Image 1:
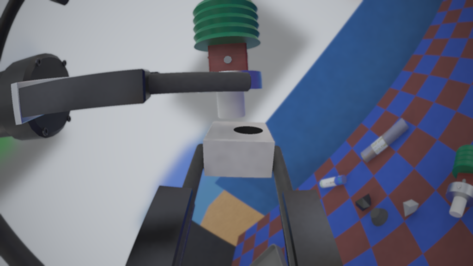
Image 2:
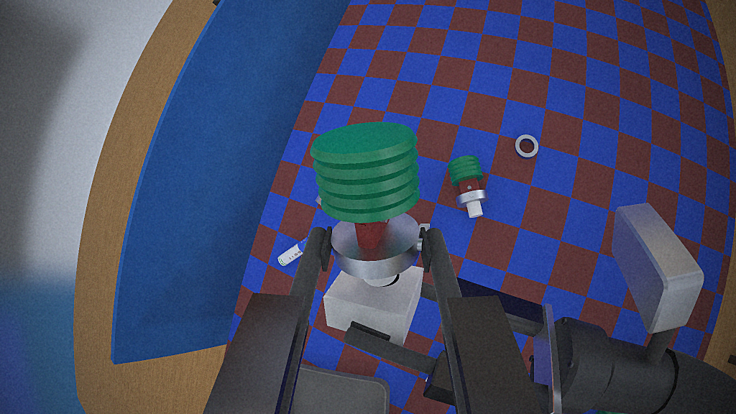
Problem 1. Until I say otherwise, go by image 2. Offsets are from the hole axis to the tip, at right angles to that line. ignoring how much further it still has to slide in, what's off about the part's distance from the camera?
it's too close

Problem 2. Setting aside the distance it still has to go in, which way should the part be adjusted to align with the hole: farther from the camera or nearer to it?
Farther

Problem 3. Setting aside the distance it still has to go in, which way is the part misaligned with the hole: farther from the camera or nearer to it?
Nearer

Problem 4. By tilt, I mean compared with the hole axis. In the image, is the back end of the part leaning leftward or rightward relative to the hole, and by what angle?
Leftward, 6°

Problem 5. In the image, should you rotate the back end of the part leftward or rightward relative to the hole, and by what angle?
Rightward, 6°

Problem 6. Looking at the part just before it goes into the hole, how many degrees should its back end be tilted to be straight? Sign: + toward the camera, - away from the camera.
-3°

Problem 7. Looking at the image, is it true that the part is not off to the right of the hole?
Yes

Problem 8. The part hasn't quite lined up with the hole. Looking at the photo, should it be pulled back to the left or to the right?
It should be pulled back to the right.
